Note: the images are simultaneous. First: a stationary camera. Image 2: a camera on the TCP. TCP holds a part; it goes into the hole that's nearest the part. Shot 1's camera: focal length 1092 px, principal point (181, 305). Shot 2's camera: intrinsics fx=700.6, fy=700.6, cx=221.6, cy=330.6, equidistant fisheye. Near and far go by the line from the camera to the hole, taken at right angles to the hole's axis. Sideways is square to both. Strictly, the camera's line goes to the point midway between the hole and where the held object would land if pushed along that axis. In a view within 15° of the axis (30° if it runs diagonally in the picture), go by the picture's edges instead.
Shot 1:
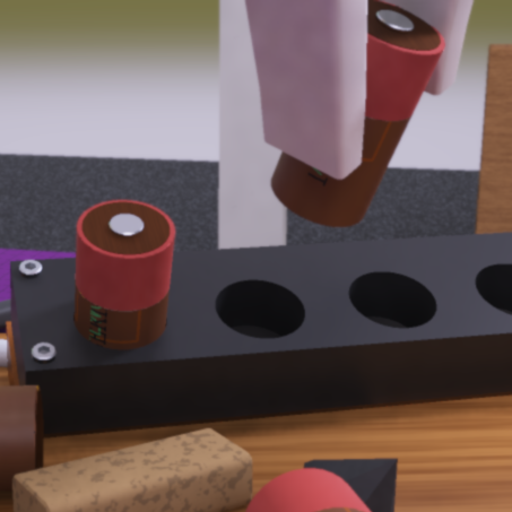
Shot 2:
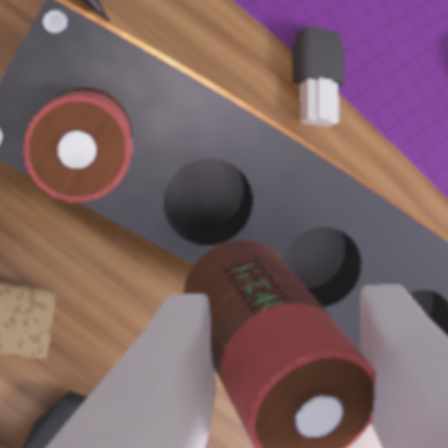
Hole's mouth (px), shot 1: (260, 308)
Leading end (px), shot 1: (317, 197)
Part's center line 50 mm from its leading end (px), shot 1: (393, 24)
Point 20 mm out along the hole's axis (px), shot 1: (269, 253)
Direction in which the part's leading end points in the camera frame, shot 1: [-0.28, 0.74, 0.61]
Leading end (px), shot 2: (235, 289)
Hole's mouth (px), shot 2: (208, 202)
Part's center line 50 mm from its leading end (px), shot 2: (317, 413)
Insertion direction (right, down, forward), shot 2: [-0.13, -0.39, 0.91]
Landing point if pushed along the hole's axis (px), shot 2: (213, 239)
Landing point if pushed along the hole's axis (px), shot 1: (291, 326)
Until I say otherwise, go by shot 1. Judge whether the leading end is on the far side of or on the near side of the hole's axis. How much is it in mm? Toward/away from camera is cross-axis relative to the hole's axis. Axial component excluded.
Near side, 6 mm
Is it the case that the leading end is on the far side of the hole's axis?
No
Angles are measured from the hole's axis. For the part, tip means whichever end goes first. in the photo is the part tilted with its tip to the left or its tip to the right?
left
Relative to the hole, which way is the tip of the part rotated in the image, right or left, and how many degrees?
Left, 11 degrees
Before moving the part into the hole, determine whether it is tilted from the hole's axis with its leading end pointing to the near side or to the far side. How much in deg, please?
Near side, 3 deg
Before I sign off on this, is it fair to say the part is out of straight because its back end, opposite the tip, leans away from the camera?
Yes
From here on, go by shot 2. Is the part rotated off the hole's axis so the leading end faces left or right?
Left
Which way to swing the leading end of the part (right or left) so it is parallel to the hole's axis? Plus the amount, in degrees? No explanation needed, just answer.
Right, 5 deg
